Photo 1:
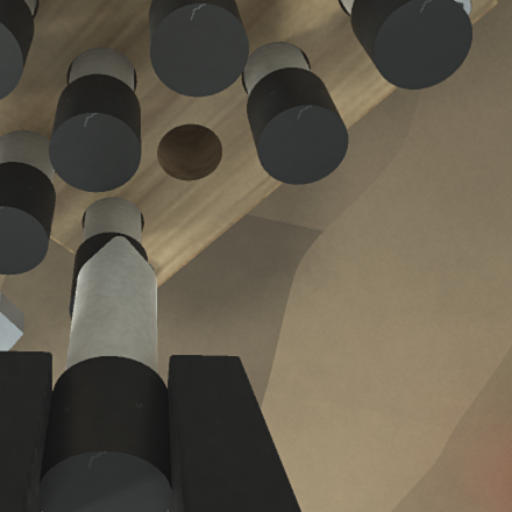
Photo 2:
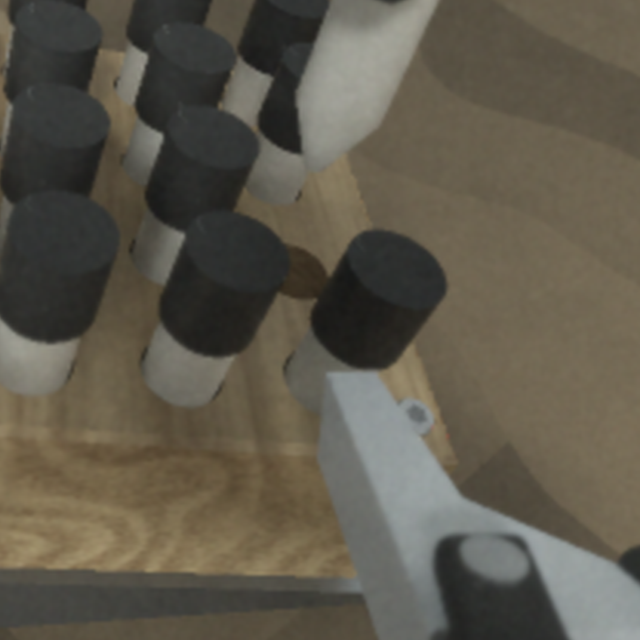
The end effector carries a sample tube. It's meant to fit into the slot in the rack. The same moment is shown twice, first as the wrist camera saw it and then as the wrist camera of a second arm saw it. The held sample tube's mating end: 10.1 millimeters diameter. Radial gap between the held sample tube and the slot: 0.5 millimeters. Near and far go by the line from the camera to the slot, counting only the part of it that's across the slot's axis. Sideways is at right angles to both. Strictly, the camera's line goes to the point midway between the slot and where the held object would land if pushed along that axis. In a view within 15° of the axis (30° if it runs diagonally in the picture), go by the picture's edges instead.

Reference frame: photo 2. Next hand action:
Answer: Tilt the sample tube's back end 3.1° right, pivoting on its tip. Shift the sample tube 4.0 mm right and 10.5 mm to the far side. Then slide it straight in.
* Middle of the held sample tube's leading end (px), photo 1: (119, 243)
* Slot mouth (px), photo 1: (189, 153)
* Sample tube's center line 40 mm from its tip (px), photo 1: (105, 490)
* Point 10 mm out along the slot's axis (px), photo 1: (193, 185)
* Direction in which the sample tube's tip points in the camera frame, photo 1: [-0.03, -0.51, 0.86]
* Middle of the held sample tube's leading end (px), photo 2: (313, 165)
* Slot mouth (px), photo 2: (293, 270)
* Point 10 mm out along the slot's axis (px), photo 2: (318, 224)
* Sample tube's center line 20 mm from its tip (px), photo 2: (374, 22)
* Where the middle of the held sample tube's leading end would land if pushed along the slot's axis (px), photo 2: (245, 302)
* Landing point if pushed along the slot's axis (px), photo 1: (122, 149)
